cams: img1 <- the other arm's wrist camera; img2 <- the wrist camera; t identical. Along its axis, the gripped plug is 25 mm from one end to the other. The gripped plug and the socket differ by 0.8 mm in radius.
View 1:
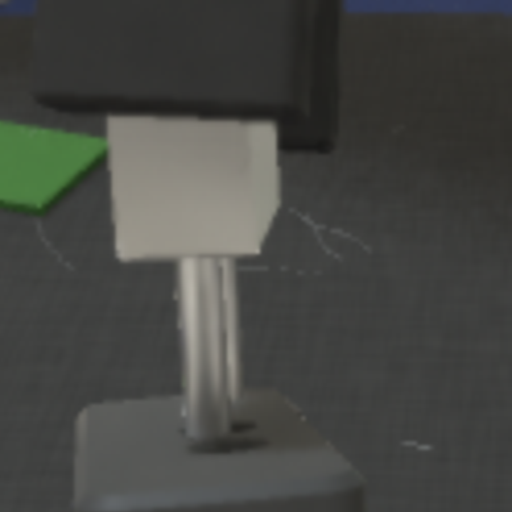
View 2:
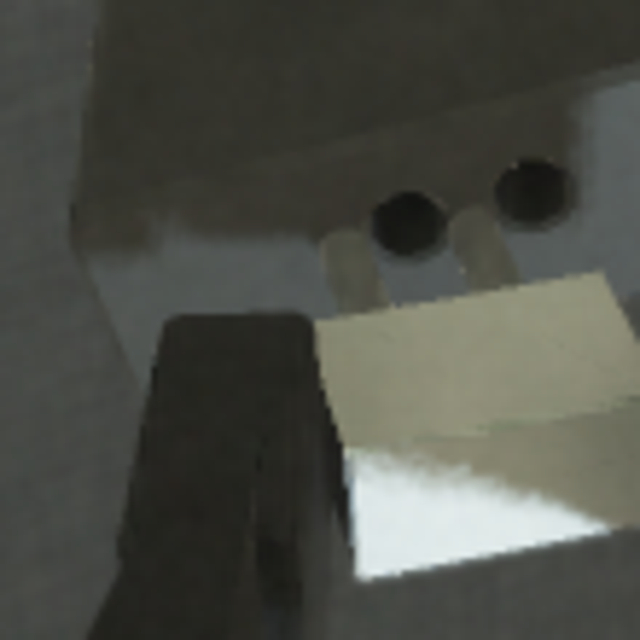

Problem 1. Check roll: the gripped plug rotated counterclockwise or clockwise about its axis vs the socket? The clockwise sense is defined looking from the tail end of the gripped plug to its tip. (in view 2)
clockwise
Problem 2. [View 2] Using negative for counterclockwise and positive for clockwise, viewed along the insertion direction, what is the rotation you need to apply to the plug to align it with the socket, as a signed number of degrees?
-12°
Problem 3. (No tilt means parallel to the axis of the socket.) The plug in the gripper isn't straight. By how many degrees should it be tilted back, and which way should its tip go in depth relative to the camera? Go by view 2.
2°, tip toward the camera
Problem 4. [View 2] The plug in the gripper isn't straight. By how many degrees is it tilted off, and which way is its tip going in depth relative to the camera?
2°, tip away from the camera
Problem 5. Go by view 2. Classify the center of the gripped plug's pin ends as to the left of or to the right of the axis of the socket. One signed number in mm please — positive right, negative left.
-4
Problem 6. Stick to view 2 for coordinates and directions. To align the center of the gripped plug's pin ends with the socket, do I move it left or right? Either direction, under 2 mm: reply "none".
right
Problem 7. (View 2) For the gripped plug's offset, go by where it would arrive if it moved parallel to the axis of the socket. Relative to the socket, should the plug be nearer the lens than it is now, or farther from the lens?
Nearer
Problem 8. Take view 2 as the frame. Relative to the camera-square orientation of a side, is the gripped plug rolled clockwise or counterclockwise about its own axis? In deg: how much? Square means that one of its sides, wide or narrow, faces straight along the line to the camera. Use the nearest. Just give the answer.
15° clockwise
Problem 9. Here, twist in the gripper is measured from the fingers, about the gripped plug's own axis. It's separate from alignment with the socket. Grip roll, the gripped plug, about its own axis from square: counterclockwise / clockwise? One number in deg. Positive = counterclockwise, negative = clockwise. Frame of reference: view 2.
0
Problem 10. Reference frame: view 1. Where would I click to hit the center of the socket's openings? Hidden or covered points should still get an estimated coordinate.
(222, 436)
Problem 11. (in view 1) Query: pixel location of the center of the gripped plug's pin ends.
(216, 413)
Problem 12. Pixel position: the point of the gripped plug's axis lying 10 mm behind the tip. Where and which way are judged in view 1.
(207, 274)
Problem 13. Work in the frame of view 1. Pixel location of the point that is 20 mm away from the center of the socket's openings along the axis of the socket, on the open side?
(199, 140)
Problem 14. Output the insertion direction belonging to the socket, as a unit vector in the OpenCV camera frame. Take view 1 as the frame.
[0.08, 0.99, 0.11]
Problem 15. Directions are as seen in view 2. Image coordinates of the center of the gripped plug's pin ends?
(407, 239)
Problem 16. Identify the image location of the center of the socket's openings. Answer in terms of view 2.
(470, 212)
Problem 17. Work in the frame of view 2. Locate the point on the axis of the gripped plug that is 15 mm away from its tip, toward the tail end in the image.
(465, 380)
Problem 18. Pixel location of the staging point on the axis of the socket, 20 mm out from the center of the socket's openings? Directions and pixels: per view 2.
(498, 420)
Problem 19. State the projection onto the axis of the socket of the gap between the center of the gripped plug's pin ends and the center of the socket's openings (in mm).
1
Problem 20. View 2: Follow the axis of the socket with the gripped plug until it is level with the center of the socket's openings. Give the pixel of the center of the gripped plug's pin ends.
(406, 229)
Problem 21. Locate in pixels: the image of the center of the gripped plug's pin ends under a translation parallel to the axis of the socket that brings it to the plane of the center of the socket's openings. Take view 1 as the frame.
(217, 428)
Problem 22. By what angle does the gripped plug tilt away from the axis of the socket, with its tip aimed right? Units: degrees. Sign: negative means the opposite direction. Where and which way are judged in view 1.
-1
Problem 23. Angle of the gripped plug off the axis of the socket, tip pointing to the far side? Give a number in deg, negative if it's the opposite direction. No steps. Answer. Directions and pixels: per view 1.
10
